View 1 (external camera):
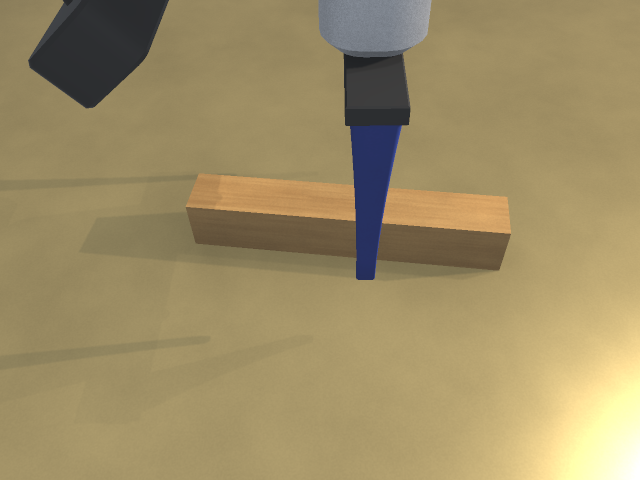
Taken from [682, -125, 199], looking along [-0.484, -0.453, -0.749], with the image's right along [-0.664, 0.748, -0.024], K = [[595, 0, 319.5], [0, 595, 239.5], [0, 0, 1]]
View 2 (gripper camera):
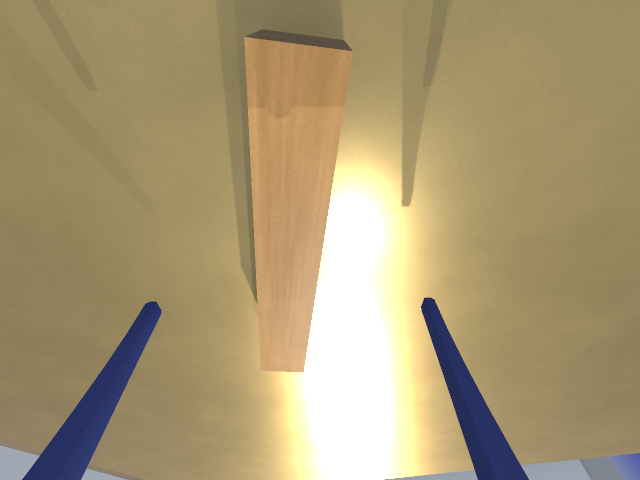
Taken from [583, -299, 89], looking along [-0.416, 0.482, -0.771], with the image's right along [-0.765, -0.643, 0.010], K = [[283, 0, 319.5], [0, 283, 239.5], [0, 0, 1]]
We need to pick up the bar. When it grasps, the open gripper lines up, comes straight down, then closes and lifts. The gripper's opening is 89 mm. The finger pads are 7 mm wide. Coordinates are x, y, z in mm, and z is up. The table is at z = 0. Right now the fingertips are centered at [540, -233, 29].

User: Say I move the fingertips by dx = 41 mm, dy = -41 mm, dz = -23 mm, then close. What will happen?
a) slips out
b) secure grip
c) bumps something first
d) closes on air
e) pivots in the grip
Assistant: b

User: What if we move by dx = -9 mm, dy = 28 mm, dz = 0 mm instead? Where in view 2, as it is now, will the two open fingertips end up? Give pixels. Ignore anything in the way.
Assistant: [154, 349] and [377, 345]
